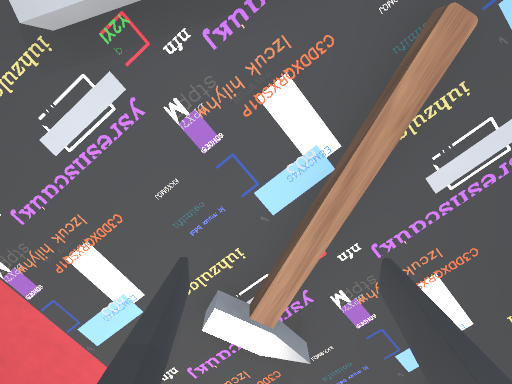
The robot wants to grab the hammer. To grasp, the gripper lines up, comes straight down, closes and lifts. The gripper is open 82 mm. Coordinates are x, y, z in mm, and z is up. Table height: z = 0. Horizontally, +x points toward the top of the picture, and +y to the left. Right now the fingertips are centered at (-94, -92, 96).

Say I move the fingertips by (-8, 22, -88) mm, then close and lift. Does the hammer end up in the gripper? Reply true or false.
false

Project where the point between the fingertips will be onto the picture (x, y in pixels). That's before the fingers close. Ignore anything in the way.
(242, 212)

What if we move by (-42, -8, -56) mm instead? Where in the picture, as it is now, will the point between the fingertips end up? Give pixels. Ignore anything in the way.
(288, 282)

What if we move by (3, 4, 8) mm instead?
(276, 277)

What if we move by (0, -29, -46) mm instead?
(329, 227)

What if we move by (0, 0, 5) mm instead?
(285, 278)

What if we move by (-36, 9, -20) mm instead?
(263, 312)
